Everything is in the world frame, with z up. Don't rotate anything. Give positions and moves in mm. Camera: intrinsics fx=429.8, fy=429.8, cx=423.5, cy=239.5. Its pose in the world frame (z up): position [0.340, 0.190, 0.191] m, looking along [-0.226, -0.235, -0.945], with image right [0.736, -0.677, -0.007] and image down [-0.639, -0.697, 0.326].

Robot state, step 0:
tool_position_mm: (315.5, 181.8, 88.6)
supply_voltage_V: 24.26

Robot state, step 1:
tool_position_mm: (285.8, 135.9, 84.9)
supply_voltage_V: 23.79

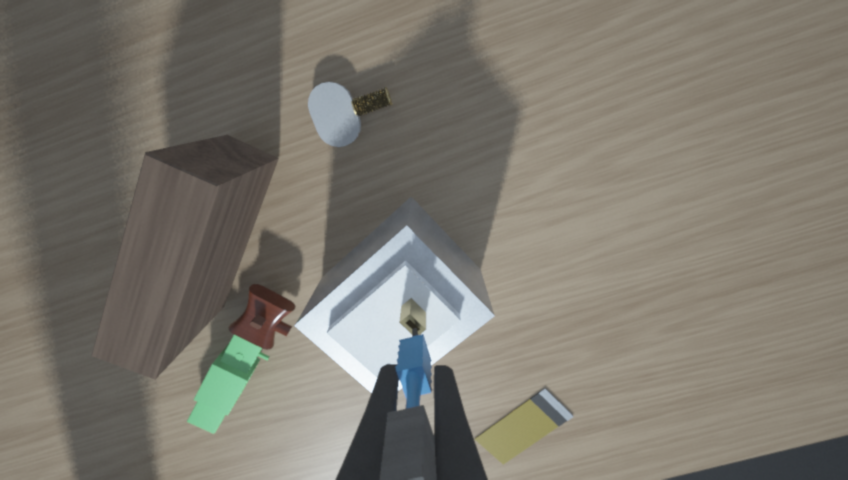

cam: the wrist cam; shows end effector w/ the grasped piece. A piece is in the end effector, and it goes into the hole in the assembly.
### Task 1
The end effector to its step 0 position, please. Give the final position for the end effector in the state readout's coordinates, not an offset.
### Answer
(315.5, 181.8, 88.6)
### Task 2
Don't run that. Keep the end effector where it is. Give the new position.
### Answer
(285.8, 135.9, 84.9)
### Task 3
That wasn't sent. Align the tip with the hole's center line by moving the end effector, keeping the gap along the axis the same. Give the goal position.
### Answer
(286.0, 137.9, 84.9)
